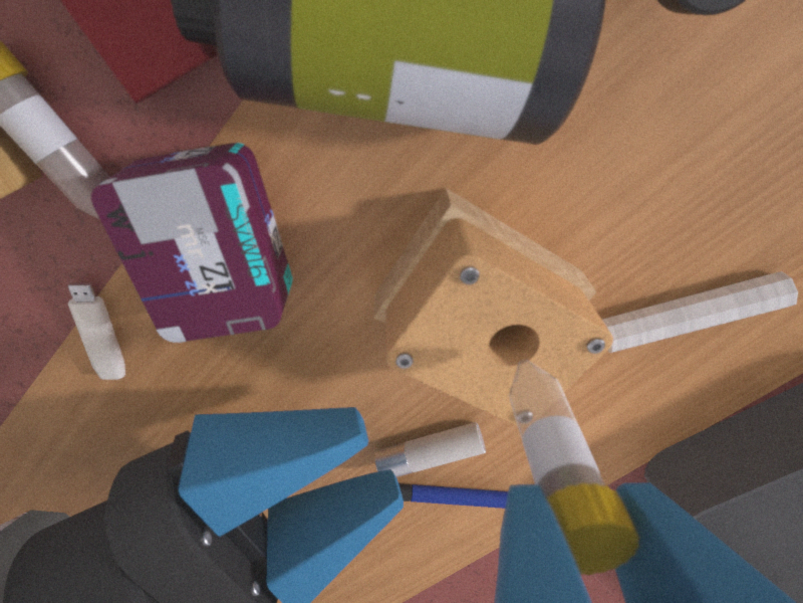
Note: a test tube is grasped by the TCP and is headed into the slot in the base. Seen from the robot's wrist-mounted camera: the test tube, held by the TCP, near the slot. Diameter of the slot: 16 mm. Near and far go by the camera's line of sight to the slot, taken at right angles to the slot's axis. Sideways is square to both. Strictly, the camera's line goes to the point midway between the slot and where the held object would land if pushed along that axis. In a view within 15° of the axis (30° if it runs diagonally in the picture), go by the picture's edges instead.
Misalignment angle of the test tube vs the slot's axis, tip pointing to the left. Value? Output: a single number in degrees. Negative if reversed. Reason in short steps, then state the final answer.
Tip at (524, 364)
50 mm back along its center line: (580, 514)
If it were straight, that would be at (581, 514)
The difference has a component of 0.9 px to the left
At about 4.93 px/mm, that's 0.9 / 4.93 = 0.2 mm
Its rear end leans asin(0.2 / 50) = 0° that way
So: 0
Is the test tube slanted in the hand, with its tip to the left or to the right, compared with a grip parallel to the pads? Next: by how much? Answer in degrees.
0°
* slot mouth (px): (513, 345)
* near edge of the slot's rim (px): (506, 326)
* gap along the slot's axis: 9.6 mm
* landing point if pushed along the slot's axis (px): (516, 344)
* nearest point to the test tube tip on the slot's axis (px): (521, 365)
